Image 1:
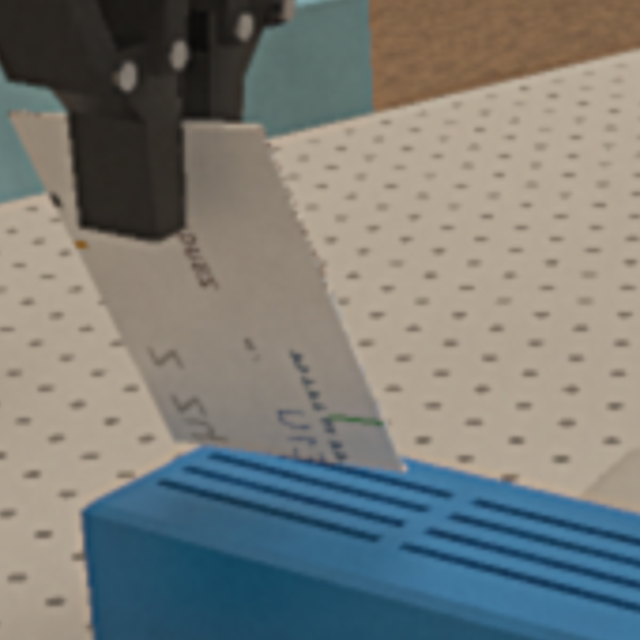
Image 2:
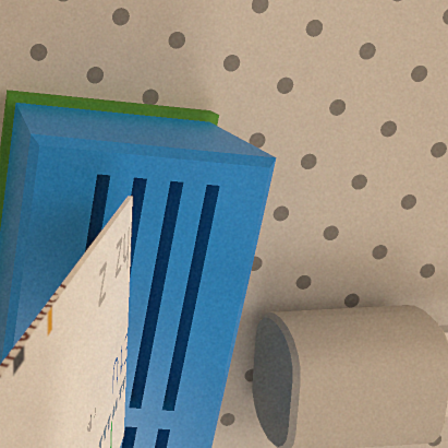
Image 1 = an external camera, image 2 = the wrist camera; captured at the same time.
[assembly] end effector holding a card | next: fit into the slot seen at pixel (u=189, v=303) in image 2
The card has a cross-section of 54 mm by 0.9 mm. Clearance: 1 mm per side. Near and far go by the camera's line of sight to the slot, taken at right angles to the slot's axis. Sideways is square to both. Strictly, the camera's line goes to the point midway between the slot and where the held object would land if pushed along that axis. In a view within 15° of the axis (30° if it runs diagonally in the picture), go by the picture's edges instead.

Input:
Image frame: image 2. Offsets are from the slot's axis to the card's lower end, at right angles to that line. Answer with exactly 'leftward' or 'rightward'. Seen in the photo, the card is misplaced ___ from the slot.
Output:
leftward
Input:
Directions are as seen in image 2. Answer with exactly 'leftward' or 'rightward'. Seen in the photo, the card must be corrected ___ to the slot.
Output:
rightward
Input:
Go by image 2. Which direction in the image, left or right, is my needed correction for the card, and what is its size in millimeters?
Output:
Right, 13.7 mm
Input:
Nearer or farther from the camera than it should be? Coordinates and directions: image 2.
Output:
nearer
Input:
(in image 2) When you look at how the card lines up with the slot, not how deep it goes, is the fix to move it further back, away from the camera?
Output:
Yes
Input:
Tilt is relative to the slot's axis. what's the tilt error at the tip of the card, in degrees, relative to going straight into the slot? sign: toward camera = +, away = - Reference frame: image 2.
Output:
-16.1°
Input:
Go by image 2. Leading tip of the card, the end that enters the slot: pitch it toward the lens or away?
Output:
Toward the lens
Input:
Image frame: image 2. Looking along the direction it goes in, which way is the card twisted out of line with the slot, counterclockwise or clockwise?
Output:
It's twisted 7.3° counterclockwise out of line.
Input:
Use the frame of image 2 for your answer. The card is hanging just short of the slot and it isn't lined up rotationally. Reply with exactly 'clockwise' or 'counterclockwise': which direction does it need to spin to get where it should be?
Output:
clockwise
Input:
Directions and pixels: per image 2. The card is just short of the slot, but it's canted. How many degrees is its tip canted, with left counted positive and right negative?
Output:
-20.5°
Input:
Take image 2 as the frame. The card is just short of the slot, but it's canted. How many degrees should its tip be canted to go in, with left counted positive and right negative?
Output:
+20.5°
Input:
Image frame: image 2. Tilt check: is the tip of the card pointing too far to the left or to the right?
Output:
right
